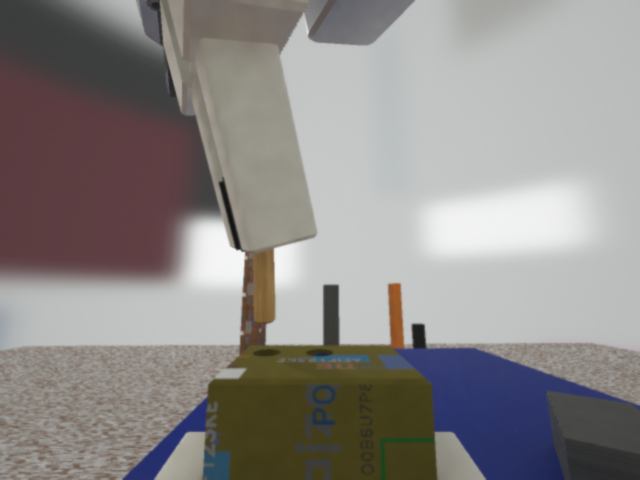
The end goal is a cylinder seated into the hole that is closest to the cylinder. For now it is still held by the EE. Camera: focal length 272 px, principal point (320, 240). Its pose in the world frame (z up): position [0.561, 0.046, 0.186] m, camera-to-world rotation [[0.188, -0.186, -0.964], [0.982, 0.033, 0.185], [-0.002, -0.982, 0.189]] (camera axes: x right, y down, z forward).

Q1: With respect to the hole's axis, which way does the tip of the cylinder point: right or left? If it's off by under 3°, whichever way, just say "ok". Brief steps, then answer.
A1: Tip at (264, 321)
10 mm back along its center line: (264, 284)
If it were straight, that would be at (266, 284)
The difference has a component of 1.6 px left
At about 3.73 px/mm, that's 1.6 / 3.73 = 0.4 mm
Its tail end leans asin(0.4 / 10) = 2° that way, so its tip points right
So: ok

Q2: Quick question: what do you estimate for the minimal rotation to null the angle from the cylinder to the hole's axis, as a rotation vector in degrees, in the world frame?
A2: [-2, -7, 0]

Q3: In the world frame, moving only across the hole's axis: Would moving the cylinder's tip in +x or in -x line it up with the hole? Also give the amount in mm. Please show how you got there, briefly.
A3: Move right ≈ 0.8 mm, along [0.00, 1.00, 0.01]
Move away from the camera ≈ -1.0 mm, along [-1.00, 0.00, 0.04]
x: 0.8 × 0.0 + -1.0 × -1.0 = 1.0 mm
So: +x, 1.0 mm

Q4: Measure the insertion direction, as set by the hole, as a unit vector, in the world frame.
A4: [-0.04, 0.01, -1.00]

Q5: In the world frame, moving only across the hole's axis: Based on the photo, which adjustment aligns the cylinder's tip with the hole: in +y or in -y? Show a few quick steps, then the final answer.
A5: Move right ≈ 0.8 mm, along [0.00, 1.00, 0.01]
Move away from the camera ≈ -1.0 mm, along [-1.00, 0.00, 0.04]
y: 0.8 × 1.0 + -1.0 × 0.0 = 0.8 mm
So: +y

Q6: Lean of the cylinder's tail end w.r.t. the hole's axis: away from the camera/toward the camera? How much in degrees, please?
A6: toward, 7°

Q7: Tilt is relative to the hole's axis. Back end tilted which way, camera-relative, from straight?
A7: Toward the camera.

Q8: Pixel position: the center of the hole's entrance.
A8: (266, 352)

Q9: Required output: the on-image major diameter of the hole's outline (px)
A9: 28 px

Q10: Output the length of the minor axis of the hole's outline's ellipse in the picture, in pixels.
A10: 7 px

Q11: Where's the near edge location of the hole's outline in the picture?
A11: (266, 356)

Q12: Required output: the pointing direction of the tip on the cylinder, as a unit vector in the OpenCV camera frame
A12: [0.02, 1.00, -0.02]

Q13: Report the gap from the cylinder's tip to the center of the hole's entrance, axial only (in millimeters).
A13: 7.7 mm

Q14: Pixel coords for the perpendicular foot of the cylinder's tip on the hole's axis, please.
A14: (267, 322)

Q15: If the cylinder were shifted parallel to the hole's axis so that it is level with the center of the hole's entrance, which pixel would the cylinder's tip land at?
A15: (264, 351)

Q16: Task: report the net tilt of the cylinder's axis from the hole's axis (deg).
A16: 8°
